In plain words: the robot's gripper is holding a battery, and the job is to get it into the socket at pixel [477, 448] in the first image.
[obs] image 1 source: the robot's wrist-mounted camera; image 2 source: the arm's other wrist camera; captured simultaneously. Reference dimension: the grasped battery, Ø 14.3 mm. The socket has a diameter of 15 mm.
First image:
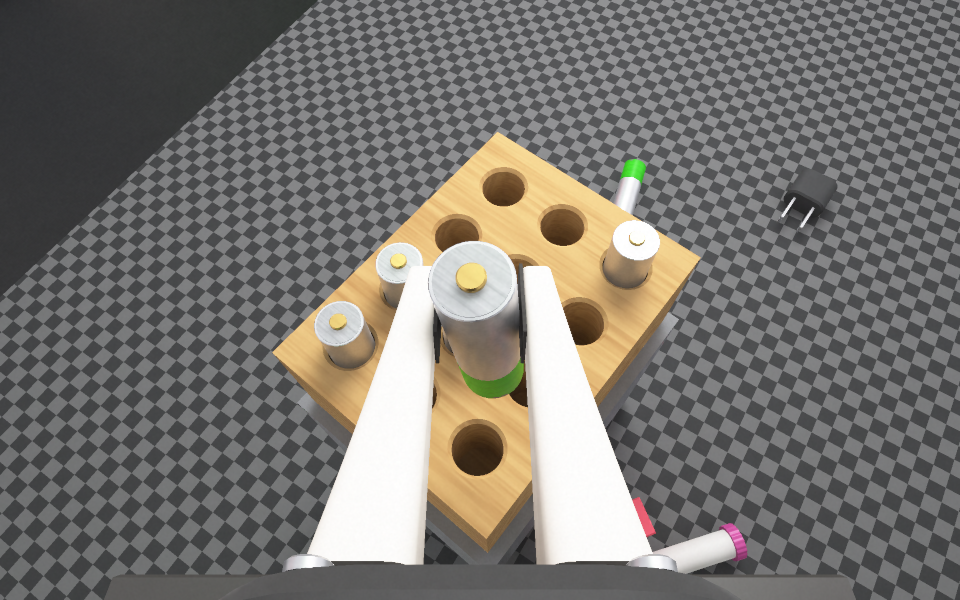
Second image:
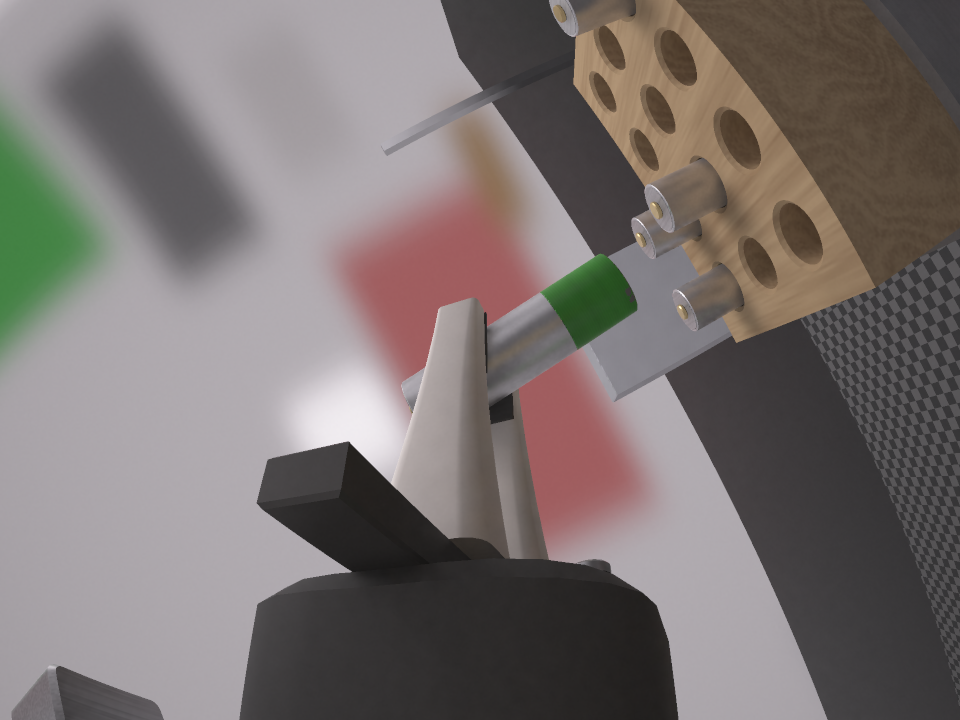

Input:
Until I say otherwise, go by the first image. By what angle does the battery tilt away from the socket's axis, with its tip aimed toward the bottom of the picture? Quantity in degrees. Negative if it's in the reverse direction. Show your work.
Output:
Tip at (492, 368)
50 mm back along its center line: (471, 279)
If it were straight, that would be at (493, 262)
The difference has a component of 15.7 px toward the bottom of the picture
At about 5.49 px/mm, that's 15.7 / 5.49 = 2.9 mm
Its back end leans asin(2.9 / 50) = 3° that way, so its tip points toward the top of the picture
So: -3
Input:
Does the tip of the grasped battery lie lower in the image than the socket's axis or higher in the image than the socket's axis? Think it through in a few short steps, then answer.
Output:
Tip at (492, 368), socket at (477, 448)
Gap along the axis ≈ 41.8 mm
Pushed straight in, it lands at (492, 417)
Its miss has a component of 31.2 px toward the top of the picture
Scale that way ≈ 3.42 px/mm
Offset = 31.2 / 3.42 = 9.1 mm
So: higher
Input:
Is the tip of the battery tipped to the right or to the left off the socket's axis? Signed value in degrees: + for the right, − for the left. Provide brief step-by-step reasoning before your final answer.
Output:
Tip at (492, 368)
50 mm back along its center line: (471, 279)
If it were straight, that would be at (493, 262)
The difference has a component of 21.4 px to the left
At about 6.25 px/mm, that's 21.4 / 6.25 = 3.4 mm
Its back end leans asin(3.4 / 50) = 4° that way, so its tip points to the right
So: 4
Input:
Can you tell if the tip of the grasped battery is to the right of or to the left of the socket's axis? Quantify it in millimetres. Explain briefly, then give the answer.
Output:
Tip at (492, 368), socket at (477, 448)
Gap along the axis ≈ 41.8 mm
Pushed straight in, it lands at (492, 417)
Its miss has a component of 15.5 px to the right
Scale that way ≈ 3.44 px/mm
Offset = 15.5 / 3.44 = 4.5 mm
So: 4.5 mm right
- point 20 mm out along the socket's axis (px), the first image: (475, 431)
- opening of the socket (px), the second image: (797, 236)
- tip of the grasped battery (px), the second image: (619, 281)
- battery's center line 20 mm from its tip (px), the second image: (540, 333)
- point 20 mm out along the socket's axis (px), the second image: (729, 274)
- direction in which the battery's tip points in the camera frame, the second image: [0.84, -0.54, -0.07]
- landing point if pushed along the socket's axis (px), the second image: (770, 201)
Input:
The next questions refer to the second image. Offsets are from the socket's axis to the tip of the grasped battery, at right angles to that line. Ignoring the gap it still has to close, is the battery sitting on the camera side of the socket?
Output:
No
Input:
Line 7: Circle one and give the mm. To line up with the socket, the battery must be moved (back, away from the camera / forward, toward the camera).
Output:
Forward, toward the camera, 3.3 mm
